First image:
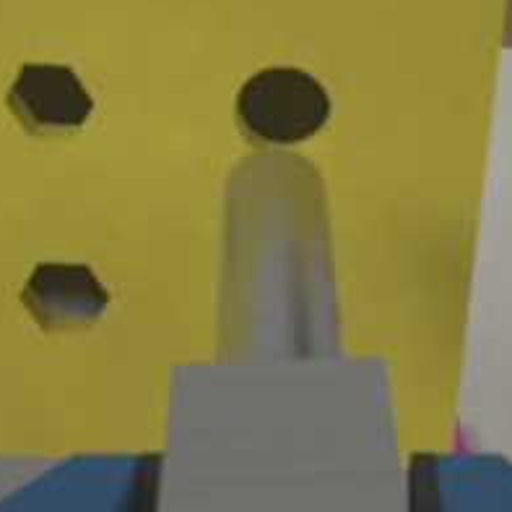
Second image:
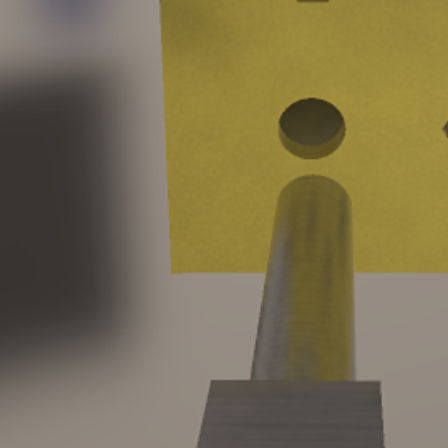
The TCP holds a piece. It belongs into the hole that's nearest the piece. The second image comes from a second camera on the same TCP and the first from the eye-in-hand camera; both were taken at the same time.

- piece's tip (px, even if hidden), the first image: [274, 188]
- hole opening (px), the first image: [282, 113]
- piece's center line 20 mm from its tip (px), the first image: [277, 293]
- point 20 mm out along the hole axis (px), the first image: [274, 184]
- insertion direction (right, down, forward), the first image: [0.00, -0.51, 0.86]
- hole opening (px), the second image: [311, 129]
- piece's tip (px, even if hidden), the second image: [314, 203]
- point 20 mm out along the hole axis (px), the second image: [314, 198]
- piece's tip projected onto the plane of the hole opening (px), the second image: [311, 129]
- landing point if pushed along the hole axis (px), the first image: [283, 113]
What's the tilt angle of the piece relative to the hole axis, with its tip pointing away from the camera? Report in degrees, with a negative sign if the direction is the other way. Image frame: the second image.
3
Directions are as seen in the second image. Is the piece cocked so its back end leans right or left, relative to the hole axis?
left
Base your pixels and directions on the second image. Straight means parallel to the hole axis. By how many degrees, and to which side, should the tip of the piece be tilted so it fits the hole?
3° to the left
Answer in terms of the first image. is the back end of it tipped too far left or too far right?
right
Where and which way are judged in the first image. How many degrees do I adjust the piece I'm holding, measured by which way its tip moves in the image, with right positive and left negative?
4°
